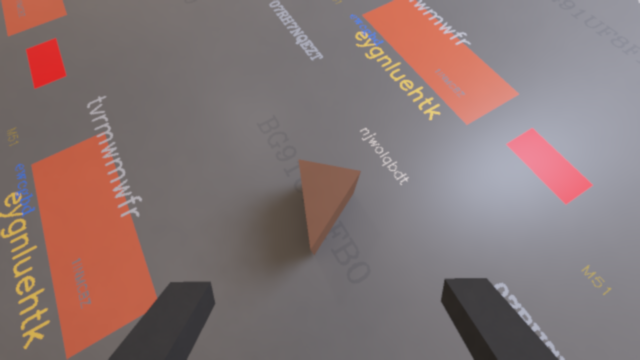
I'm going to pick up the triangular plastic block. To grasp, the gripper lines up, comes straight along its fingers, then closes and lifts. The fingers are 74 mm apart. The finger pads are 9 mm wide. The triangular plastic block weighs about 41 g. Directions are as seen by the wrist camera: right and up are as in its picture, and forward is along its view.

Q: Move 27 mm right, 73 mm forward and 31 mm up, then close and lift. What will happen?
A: A finger hits the triangular plastic block on the way in.

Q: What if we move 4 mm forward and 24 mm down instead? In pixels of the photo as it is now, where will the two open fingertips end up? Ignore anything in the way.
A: (219, 355) and (435, 353)

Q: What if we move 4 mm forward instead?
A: (219, 284) and (435, 281)

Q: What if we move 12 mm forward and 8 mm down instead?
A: (227, 296) and (424, 293)
